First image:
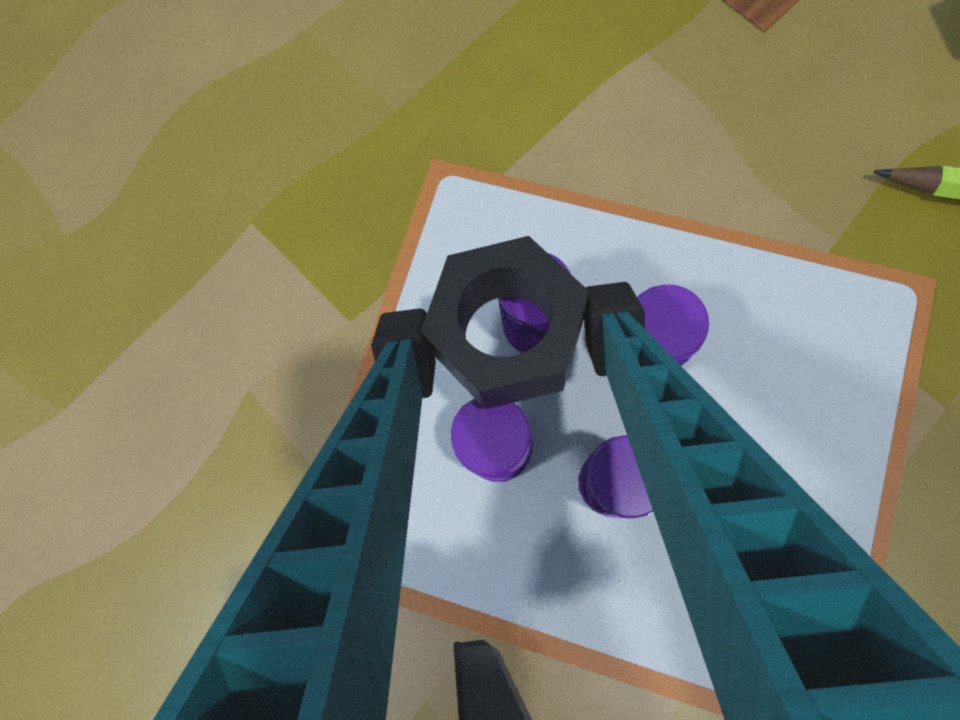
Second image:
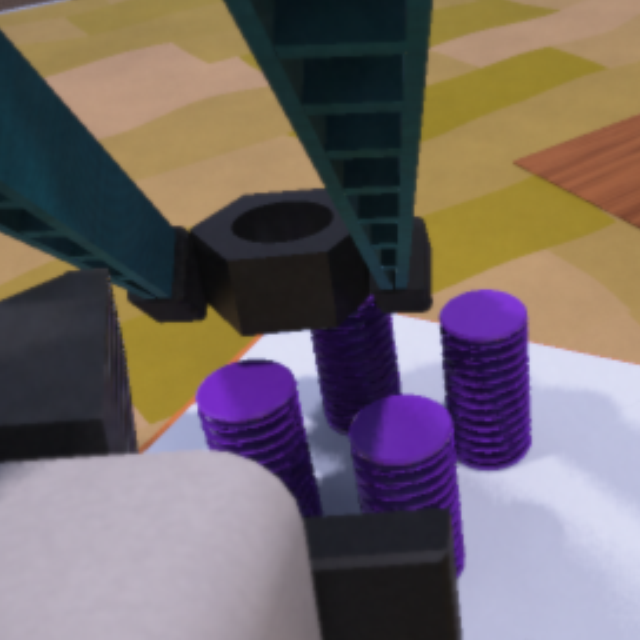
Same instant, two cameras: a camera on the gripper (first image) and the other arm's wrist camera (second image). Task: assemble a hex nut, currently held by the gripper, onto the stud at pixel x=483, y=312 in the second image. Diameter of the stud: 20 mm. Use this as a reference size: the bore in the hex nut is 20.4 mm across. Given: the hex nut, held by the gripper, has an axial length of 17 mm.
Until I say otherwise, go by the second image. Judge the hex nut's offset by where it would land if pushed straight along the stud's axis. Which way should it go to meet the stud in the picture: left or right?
Right

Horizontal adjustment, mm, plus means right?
39 mm

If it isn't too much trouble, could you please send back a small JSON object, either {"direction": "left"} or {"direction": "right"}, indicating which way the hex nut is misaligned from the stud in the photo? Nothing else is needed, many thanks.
{"direction": "left"}

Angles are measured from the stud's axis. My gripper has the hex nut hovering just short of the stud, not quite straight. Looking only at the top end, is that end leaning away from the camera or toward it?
Away from the camera.

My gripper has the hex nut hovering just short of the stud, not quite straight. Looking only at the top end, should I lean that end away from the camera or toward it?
Toward the camera.

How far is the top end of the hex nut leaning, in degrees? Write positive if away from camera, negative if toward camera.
+4.2°
